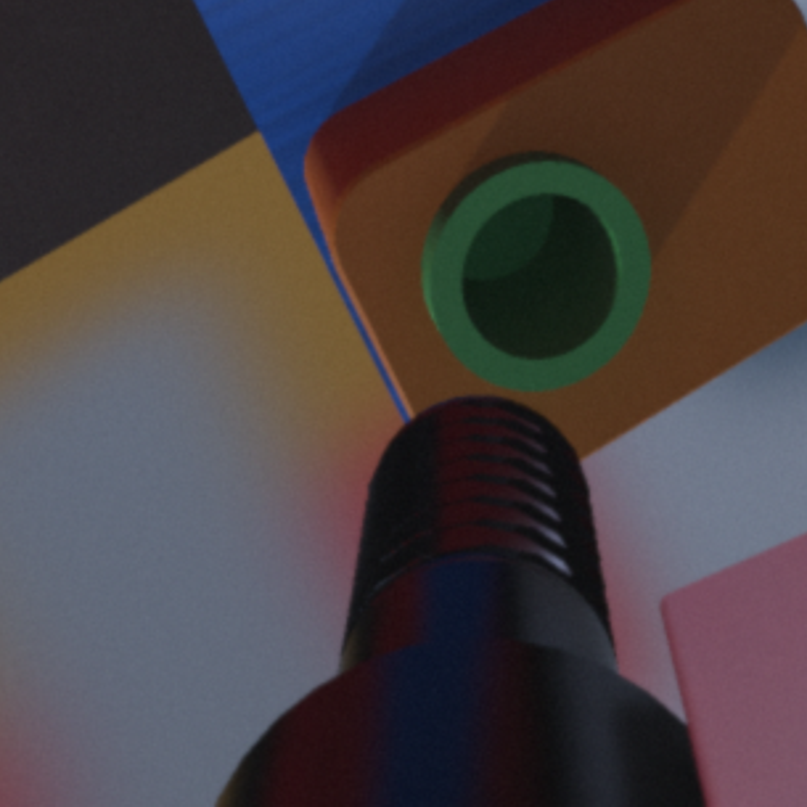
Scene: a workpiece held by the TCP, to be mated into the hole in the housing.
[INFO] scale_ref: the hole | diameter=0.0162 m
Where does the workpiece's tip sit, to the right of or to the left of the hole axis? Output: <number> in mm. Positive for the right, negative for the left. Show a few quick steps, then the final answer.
Tip at [479, 500], hole at [542, 276]
Gap along the axis ≈ 31.9 mm
Pushed straight in, it lands at [406, 336]
Its miss has a component of 137.0 px to the left
Scale that way ≈ 10.16 px/mm
Offset = 137.0 / 10.16 = 13.5 mm
Final answer: -13.5
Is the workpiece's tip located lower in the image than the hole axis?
yes
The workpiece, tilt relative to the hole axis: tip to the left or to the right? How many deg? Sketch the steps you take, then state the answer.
Tip at [479, 500]
20 mm back along its center line: [478, 692]
If it were straight, that would be at [558, 679]
The difference has a component of 78.8 px to the left
At about 17.91 px/mm, that's 78.8 / 17.91 = 4.4 mm
Its tail end leans asin(4.4 / 20) = 13° that way, so its tip points to the right
Final answer: right, 13°
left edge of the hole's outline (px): [461, 282]
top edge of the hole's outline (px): [542, 193]
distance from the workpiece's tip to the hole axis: 14.3 mm
